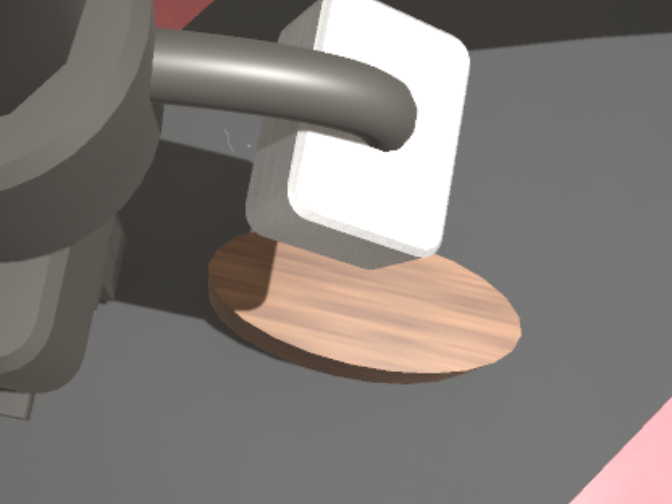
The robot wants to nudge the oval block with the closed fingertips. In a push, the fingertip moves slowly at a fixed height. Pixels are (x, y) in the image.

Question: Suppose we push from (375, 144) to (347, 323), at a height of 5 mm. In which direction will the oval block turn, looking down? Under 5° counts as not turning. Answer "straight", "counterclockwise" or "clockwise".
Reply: straight
